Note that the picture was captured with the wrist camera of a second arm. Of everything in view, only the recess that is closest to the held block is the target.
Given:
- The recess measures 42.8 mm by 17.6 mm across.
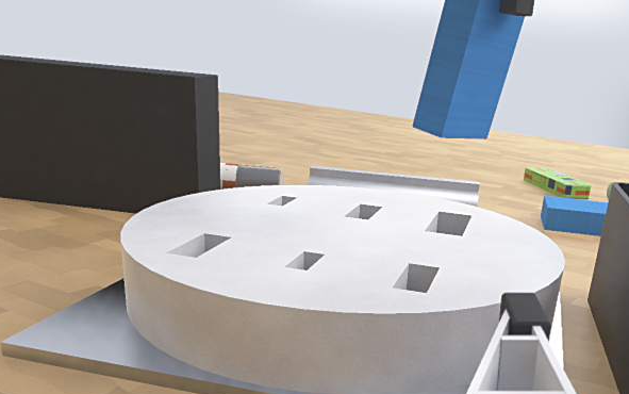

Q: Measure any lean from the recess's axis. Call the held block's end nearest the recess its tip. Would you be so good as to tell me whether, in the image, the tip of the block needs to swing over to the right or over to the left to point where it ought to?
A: It needs to swing 10° over to the right.
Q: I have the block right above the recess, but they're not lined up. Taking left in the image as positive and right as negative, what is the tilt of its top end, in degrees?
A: -10°
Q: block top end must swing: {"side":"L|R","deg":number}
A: {"side":"L","deg":10}
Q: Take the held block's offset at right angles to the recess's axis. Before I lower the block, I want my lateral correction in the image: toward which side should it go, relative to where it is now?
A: The right.
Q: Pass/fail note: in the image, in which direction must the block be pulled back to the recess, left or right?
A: Right
